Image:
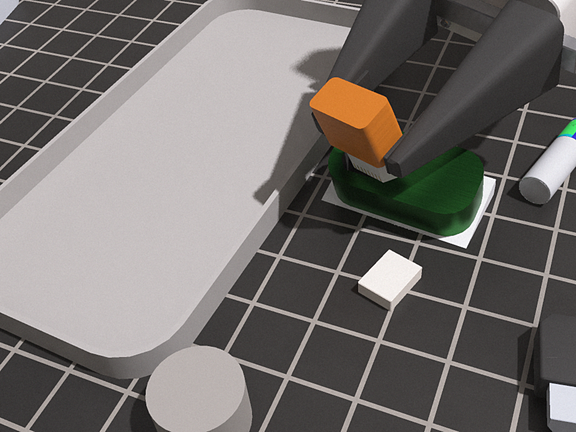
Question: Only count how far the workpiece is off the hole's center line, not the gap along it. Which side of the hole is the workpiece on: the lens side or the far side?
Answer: the lens side
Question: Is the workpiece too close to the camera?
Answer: Yes.
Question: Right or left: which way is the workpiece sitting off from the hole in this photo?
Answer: right
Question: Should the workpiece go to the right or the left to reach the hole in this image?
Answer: The left
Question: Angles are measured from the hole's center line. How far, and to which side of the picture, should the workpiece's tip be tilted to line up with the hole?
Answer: 9.5° to the left
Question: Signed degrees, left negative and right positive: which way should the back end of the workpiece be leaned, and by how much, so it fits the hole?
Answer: +9.5°
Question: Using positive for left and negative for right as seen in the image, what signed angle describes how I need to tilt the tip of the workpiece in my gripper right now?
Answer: 9.5°
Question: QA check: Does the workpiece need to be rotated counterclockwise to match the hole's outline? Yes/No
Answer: Yes
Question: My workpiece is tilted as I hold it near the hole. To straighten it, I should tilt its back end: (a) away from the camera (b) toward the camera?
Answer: b
